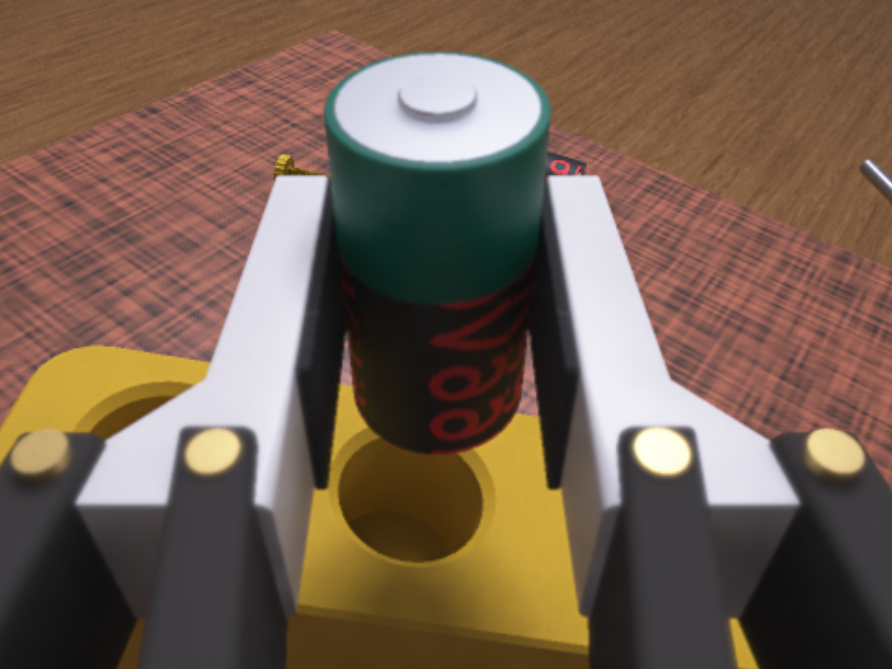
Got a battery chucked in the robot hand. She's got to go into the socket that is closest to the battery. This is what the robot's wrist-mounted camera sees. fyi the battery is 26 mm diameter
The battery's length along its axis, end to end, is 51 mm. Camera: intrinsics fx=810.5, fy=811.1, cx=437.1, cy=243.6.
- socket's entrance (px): (413, 487)
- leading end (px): (437, 385)
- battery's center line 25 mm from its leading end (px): (437, 265)
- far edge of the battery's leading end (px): (453, 325)
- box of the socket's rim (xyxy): [339, 427, 485, 556]
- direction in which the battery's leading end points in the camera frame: [0.00, 0.76, 0.65]
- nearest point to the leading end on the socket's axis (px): (445, 372)
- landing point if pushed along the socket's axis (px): (405, 500)
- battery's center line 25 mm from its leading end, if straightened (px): (471, 263)
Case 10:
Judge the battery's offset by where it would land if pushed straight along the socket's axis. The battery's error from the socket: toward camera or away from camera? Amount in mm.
Toward camera, 3.1 mm.
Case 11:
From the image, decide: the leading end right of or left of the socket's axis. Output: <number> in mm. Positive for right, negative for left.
-0.7
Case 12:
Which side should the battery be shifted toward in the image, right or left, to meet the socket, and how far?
Right, 0.7 mm
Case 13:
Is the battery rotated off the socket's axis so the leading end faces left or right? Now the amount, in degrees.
10 degrees right
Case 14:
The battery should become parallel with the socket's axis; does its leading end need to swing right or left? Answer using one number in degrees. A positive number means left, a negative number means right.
+10
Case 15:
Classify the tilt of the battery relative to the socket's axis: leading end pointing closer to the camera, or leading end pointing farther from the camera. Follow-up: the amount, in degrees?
4 degrees farther
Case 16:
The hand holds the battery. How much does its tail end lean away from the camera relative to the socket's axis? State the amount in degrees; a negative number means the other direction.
-4
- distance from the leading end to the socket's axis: 3.1 mm
